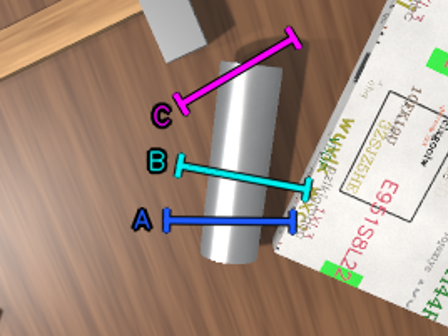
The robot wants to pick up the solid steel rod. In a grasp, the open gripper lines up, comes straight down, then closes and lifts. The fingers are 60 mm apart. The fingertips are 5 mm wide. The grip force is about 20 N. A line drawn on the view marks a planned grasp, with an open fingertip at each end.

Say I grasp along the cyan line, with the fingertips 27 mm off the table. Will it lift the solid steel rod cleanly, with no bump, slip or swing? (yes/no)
no
